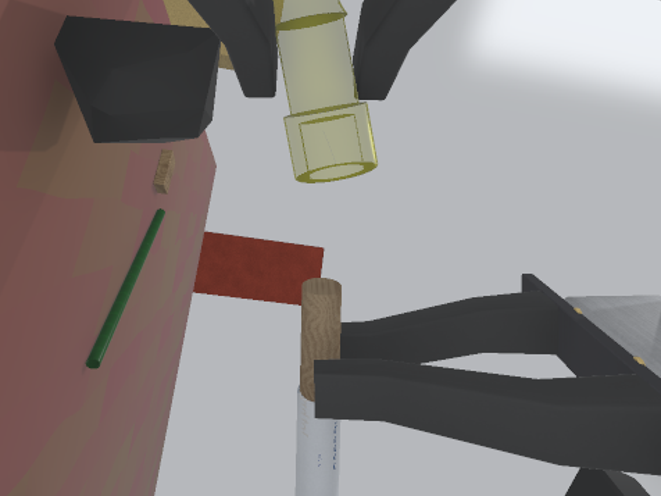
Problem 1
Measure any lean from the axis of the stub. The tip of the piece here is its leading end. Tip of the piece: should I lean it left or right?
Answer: Left.
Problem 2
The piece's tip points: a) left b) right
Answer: b
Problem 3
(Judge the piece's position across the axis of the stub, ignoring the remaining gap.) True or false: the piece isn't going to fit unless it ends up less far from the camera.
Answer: False
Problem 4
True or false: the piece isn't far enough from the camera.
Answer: True
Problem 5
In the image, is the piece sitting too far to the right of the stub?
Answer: Yes
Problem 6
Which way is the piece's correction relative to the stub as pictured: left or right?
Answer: Left
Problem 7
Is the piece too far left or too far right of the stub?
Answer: right
